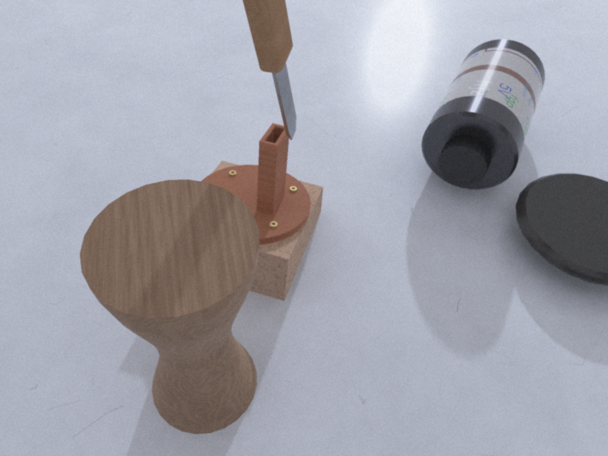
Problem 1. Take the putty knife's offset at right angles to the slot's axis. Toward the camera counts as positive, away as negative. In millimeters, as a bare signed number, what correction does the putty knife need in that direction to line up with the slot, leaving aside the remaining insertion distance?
-1.6
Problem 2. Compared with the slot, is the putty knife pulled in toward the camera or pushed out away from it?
Pulled in
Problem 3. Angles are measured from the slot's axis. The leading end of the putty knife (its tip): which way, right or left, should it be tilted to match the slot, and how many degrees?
Left, 12°
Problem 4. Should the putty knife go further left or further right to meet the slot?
left
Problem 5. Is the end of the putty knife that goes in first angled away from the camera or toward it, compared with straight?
away
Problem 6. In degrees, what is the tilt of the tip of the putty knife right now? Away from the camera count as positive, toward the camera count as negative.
+19°
